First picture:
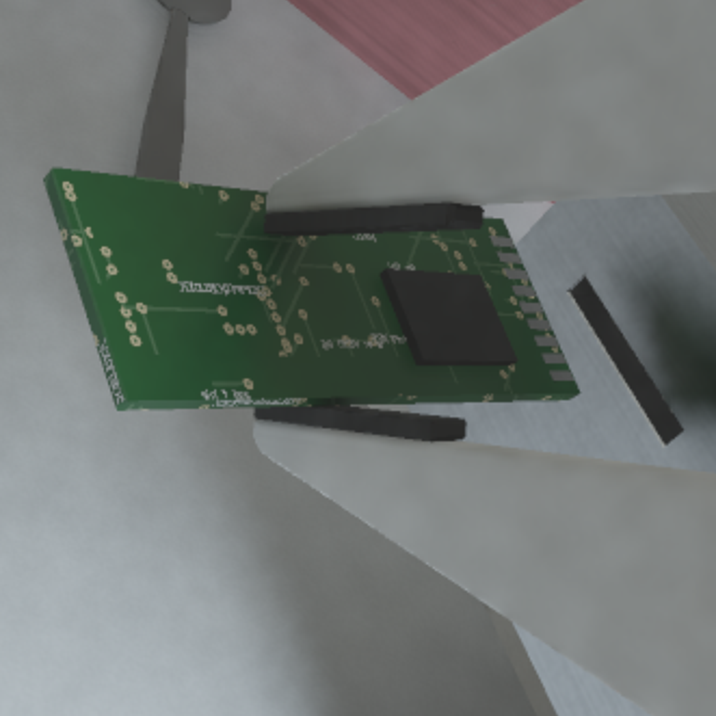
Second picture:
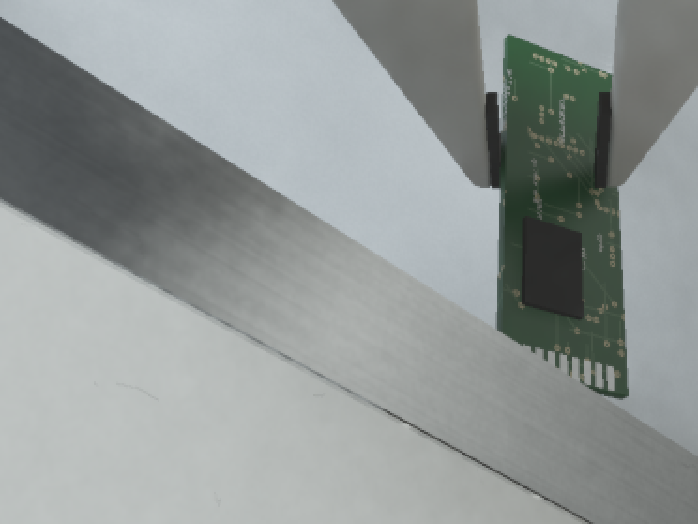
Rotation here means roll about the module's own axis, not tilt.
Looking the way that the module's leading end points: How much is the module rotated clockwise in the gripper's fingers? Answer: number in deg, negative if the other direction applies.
-32

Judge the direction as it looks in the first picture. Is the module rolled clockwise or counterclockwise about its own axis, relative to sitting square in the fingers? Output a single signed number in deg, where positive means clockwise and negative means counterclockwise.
-32
